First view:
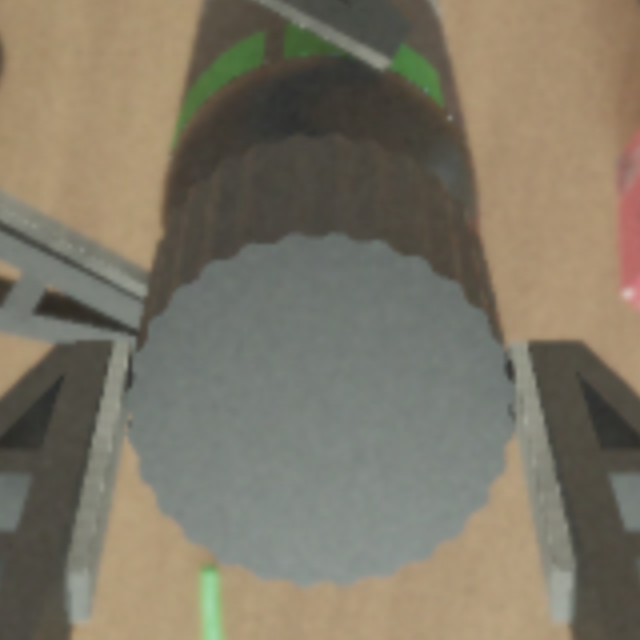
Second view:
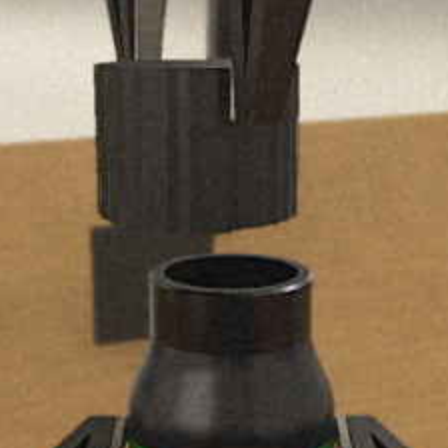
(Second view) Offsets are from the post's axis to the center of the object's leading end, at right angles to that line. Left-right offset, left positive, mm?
5.4 mm
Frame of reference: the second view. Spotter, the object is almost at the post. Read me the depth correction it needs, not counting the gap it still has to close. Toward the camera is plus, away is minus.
-2.9 mm
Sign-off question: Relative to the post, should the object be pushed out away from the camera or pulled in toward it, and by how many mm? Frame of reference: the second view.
Out away from the camera, 2.9 mm
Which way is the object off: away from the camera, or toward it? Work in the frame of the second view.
toward
